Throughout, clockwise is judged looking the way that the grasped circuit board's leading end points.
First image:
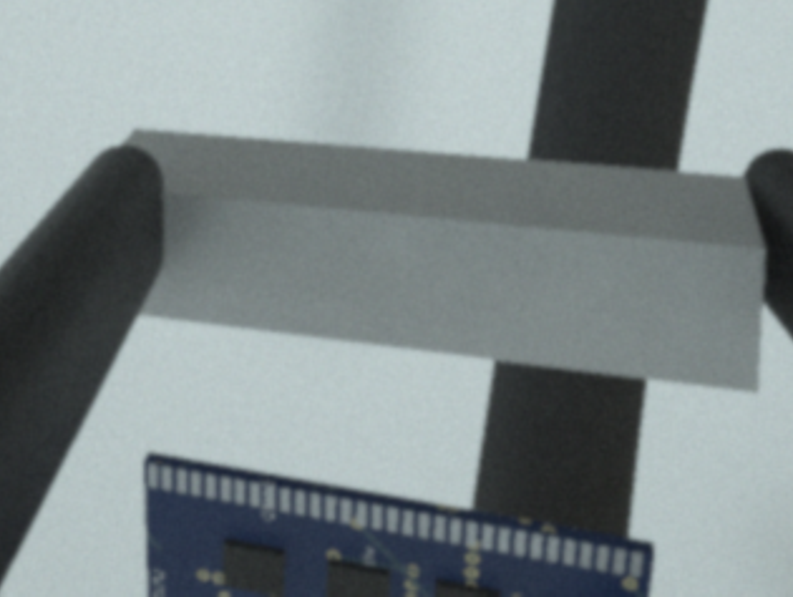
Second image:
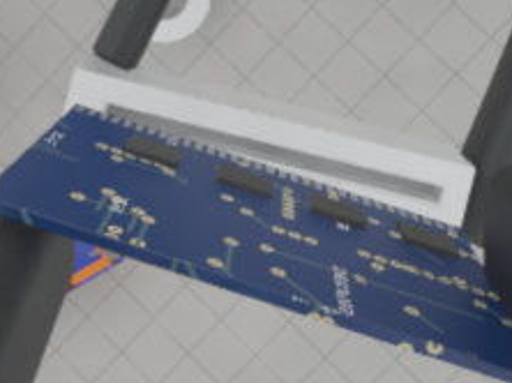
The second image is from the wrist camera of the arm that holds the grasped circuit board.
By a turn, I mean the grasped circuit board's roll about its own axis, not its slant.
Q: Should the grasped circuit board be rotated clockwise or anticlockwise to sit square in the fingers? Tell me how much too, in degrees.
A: Anticlockwise, 17 degrees
